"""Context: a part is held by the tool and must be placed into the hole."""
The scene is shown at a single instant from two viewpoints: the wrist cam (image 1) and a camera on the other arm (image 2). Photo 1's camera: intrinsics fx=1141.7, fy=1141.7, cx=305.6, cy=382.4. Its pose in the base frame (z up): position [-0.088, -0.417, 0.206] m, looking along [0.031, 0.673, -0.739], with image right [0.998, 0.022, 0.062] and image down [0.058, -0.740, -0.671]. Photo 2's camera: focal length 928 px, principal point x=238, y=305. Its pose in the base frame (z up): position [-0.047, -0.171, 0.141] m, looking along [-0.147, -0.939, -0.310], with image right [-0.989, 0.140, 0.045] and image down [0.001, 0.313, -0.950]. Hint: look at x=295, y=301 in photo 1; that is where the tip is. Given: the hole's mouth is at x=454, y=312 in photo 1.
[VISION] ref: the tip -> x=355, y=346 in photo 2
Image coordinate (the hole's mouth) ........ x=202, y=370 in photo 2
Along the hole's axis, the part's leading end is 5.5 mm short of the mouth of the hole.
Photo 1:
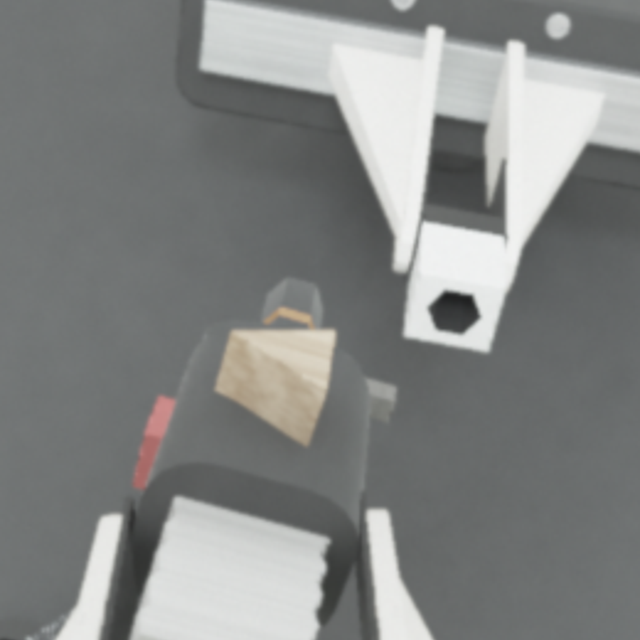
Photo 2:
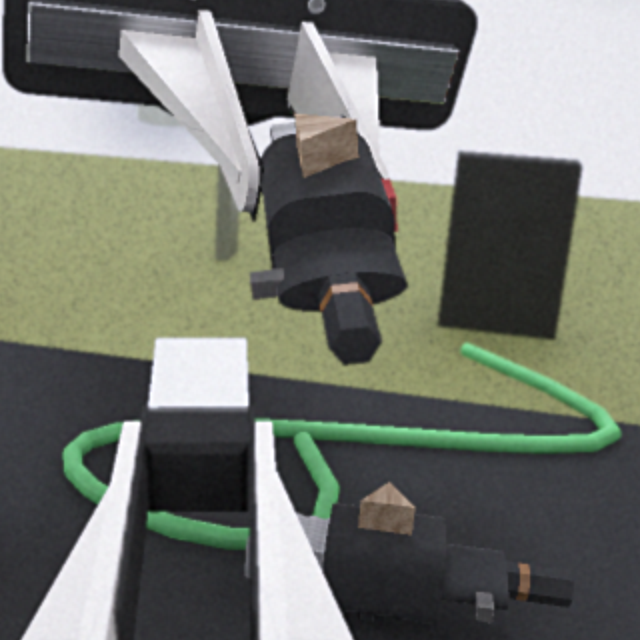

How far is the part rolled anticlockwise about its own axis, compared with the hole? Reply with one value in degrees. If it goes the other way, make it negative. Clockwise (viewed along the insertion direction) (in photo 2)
-7

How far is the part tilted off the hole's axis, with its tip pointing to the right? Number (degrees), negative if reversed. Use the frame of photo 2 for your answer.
1

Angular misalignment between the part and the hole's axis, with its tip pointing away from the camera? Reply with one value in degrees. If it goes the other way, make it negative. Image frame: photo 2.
2

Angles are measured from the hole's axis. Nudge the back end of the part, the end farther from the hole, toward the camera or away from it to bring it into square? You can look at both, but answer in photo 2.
Away from it

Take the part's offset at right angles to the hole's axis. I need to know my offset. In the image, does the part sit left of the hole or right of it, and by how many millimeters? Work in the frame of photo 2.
Right of it, 23 mm

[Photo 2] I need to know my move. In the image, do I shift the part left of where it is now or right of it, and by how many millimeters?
Left of it, 23 mm

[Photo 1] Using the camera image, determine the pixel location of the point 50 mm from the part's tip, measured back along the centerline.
x=248, y=516

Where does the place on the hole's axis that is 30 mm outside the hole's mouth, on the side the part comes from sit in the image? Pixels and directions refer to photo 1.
x=450, y=431

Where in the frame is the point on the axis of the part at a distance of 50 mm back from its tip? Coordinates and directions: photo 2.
x=320, y=194

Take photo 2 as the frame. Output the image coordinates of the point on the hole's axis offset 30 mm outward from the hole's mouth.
x=205, y=268

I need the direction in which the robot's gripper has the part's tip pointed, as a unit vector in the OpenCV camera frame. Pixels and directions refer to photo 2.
[0.03, 0.56, -0.83]

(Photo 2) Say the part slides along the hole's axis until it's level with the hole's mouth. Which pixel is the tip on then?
x=360, y=368

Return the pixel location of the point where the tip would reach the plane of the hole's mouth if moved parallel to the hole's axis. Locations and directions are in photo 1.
x=300, y=282
